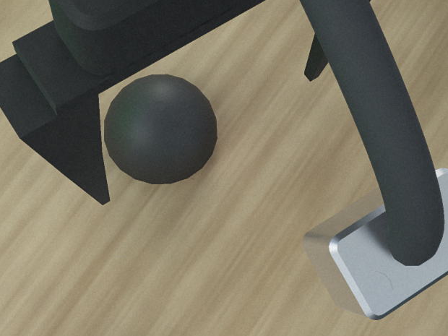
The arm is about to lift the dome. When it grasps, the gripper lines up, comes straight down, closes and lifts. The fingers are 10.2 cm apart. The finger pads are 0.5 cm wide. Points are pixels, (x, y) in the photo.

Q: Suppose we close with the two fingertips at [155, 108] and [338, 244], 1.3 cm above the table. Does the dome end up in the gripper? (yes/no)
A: no
